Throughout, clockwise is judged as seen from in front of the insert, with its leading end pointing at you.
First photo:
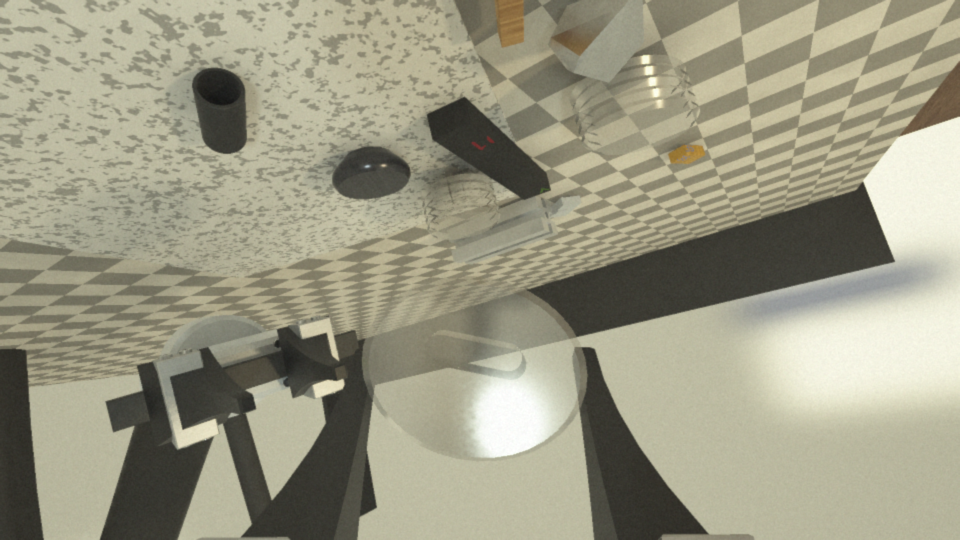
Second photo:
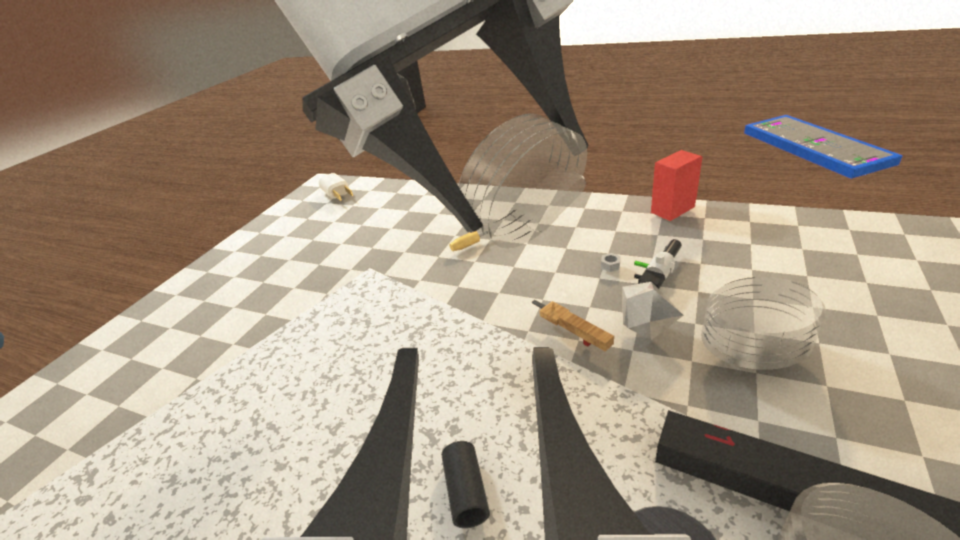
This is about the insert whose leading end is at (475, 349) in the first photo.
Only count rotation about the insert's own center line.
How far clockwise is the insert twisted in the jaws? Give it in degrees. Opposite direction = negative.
-11.5
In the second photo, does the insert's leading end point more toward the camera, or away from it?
Toward
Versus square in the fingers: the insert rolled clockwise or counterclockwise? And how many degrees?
Counterclockwise, 11.5 deg
